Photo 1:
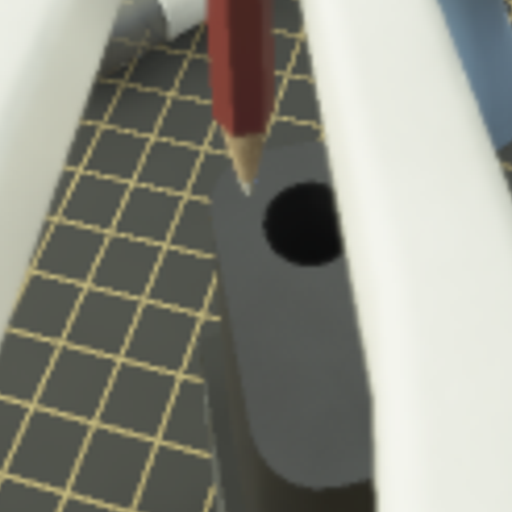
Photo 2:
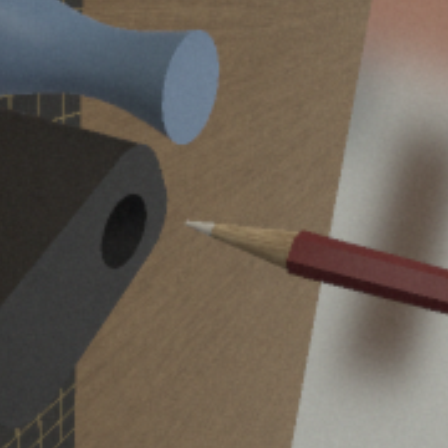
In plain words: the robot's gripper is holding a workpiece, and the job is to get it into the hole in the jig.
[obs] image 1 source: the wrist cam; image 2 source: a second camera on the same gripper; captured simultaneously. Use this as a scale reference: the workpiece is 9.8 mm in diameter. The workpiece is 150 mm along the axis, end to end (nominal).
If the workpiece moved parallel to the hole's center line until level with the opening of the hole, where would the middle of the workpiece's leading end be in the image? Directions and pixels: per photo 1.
(251, 245)
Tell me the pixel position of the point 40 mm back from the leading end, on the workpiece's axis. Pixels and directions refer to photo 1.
(240, 28)
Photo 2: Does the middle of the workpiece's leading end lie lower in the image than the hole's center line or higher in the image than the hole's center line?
Higher
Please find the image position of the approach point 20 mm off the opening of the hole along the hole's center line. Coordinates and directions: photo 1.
(309, 147)
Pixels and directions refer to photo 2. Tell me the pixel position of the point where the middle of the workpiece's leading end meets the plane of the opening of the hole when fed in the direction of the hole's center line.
(107, 204)
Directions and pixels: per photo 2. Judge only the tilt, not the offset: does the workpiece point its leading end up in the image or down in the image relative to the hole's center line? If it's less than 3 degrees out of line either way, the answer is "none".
none
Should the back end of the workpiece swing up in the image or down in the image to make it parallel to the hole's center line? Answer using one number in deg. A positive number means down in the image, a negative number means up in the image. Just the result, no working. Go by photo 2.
-1.5
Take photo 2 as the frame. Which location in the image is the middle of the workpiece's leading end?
(186, 223)
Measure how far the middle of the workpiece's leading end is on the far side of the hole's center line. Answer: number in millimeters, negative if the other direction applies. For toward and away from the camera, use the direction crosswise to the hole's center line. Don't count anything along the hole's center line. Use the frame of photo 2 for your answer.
-9.9
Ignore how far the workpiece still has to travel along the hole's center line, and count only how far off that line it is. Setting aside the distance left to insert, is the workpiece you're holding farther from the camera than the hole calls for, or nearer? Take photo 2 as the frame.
Nearer
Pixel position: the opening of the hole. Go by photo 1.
(310, 222)
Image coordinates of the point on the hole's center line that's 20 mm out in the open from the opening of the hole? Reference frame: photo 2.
(228, 255)
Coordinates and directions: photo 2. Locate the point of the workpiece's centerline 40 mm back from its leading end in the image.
(388, 276)
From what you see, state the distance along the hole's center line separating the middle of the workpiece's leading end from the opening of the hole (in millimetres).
14.0 mm
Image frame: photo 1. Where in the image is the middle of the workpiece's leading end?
(248, 193)
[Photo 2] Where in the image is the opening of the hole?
(125, 231)
